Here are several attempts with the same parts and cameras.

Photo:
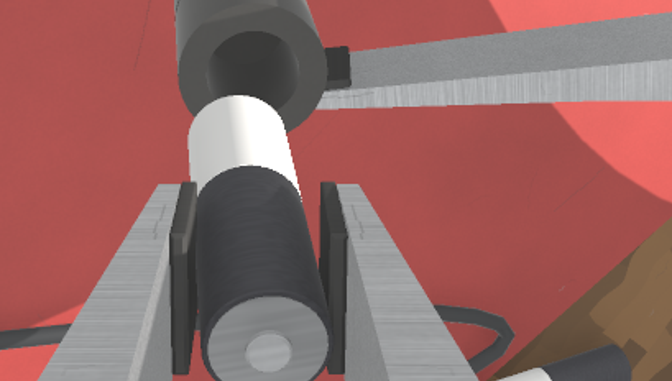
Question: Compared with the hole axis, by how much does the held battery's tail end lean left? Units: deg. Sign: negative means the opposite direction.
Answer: 0
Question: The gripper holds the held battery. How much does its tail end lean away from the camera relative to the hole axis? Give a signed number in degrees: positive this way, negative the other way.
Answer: 0
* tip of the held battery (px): (236, 138)
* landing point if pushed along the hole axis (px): (227, 76)
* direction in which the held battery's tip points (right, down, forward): [-0.10, -0.44, 0.89]

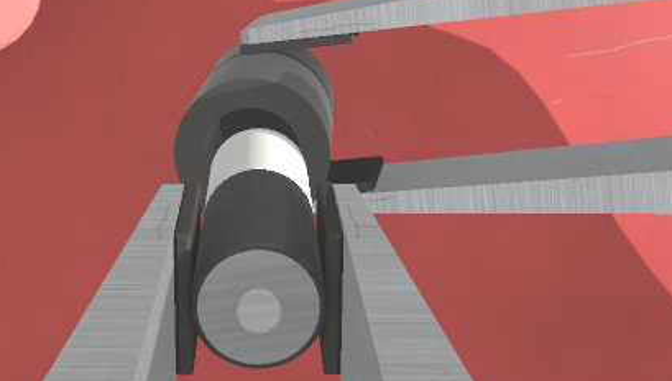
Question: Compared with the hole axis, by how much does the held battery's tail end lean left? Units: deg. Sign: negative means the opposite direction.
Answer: -4
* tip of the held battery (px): (258, 174)
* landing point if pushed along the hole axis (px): (263, 155)
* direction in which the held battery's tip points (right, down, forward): [-0.01, -0.25, 0.97]

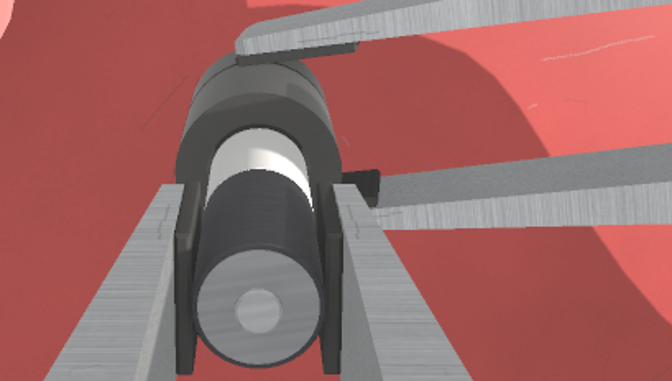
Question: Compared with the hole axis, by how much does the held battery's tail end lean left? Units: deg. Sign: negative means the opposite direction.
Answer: 0
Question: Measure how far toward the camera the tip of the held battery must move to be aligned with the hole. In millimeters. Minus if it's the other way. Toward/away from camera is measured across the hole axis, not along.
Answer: 0.0
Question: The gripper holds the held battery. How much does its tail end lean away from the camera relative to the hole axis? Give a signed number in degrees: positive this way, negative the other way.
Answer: 0
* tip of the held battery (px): (258, 174)
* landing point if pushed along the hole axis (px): (258, 174)
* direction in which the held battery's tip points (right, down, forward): [-0.01, -0.25, 0.97]

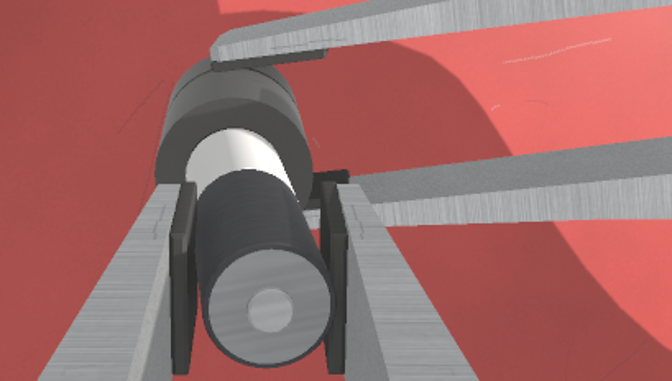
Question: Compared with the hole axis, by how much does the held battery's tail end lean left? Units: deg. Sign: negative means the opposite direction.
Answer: -4
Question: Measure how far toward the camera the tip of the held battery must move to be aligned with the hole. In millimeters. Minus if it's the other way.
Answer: -2.6
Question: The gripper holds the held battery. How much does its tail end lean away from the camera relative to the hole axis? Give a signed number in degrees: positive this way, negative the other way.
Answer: 0
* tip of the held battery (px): (234, 174)
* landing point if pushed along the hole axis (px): (233, 159)
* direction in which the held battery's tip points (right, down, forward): [-0.11, -0.25, 0.96]

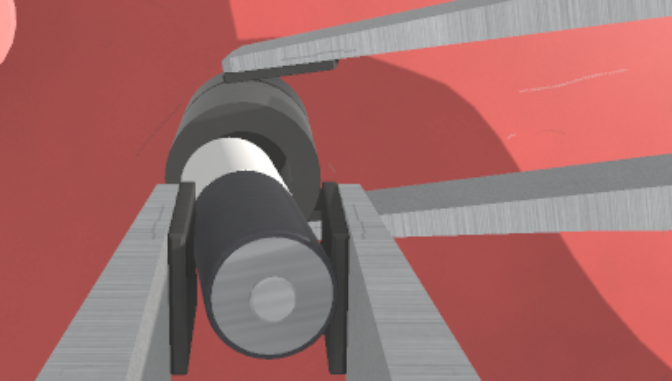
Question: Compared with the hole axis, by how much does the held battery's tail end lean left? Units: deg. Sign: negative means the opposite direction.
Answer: -7
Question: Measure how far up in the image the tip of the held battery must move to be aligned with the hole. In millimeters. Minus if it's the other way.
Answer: -1.9
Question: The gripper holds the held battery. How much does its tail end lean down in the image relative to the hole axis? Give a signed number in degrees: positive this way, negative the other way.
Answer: 0
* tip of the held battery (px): (228, 184)
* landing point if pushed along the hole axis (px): (230, 167)
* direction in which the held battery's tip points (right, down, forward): [-0.13, -0.20, 0.97]

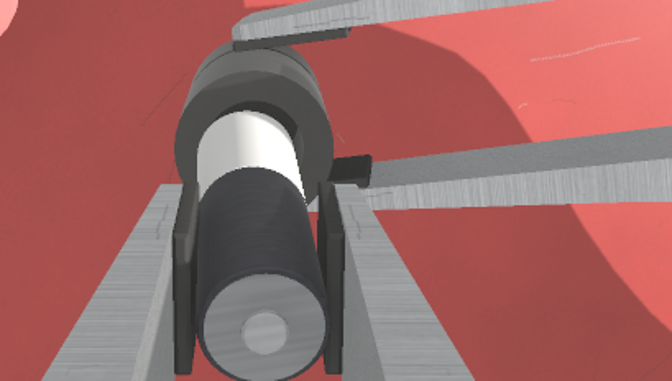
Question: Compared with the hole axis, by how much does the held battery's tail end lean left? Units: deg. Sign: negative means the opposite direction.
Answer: -3
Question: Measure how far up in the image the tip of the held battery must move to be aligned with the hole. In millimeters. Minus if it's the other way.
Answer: -1.1
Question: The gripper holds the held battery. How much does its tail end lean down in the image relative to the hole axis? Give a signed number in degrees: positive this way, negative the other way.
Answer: 8
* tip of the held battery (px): (245, 155)
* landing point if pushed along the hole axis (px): (246, 142)
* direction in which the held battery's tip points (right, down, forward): [-0.06, -0.35, 0.93]
